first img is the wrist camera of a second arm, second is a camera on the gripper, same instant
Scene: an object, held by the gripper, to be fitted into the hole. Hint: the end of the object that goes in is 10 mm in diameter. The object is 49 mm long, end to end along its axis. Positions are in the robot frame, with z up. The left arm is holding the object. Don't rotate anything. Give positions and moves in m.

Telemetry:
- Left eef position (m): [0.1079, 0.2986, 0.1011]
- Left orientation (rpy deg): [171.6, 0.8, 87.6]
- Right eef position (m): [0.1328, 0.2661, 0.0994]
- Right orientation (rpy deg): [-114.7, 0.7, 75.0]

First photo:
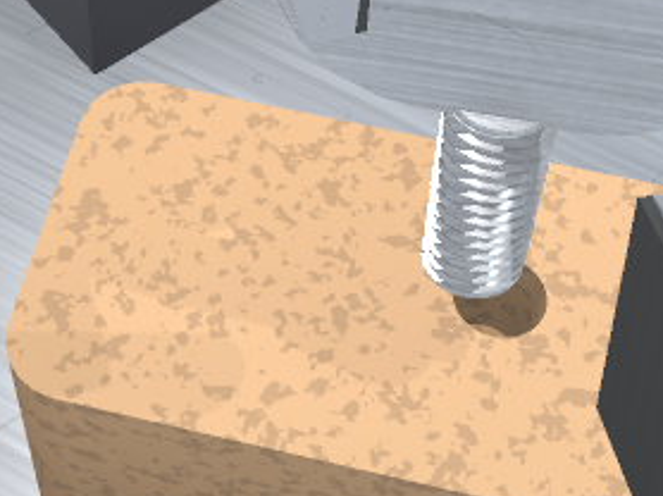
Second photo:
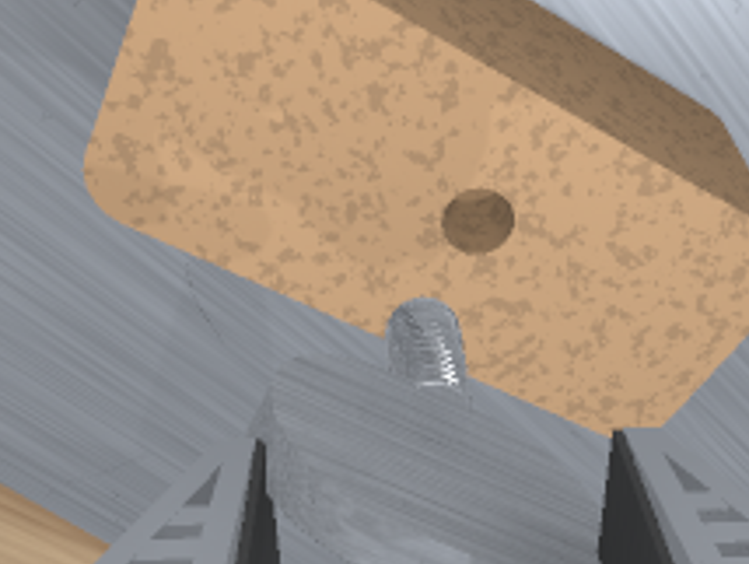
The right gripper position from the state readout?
[0.1328, 0.2661, 0.0994]
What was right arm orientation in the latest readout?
[-114.7, 0.7, 75.0]
